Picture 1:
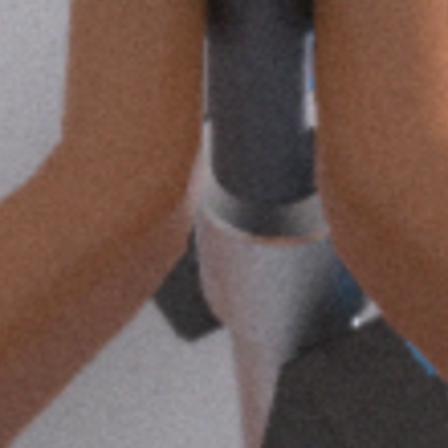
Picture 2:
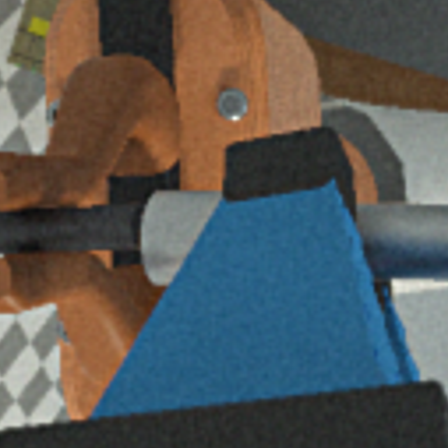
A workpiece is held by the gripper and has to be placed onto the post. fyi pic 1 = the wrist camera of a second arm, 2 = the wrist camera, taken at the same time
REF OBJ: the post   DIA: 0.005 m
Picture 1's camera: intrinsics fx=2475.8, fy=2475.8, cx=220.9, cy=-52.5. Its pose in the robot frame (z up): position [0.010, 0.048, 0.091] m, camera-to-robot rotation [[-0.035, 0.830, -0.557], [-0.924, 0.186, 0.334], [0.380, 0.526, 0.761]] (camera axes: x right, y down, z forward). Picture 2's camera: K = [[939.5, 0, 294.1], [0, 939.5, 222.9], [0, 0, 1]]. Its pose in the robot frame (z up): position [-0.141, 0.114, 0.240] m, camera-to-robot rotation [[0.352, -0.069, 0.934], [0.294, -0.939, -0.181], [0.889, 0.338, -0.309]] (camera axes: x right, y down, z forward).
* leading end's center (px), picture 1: [282, 161]
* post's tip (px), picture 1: [258, 160]
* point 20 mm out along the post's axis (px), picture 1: [257, 327]
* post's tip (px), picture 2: [142, 226]
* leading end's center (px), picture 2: [159, 237]
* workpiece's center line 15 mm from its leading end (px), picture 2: [296, 240]
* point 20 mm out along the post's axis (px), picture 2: [318, 219]
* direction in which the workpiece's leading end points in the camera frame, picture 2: [-0.96, -0.01, 0.28]
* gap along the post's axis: 2.7 mm
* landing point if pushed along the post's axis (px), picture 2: [136, 238]
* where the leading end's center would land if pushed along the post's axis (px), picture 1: [282, 136]

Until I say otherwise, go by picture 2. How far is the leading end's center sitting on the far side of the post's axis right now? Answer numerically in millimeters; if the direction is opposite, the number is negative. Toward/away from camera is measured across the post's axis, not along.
-1.4

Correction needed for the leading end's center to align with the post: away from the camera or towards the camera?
away

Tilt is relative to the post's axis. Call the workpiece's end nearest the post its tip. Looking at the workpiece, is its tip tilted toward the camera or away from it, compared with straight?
toward

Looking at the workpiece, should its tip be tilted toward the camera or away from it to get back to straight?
away

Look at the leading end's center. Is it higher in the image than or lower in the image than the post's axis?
lower

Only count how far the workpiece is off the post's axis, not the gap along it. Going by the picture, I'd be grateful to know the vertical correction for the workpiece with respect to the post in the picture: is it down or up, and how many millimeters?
Up, 1.3 mm

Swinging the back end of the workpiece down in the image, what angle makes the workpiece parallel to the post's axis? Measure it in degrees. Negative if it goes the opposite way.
-3

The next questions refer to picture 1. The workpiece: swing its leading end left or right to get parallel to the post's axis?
right

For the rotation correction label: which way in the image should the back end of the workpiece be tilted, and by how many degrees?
Left, 3°
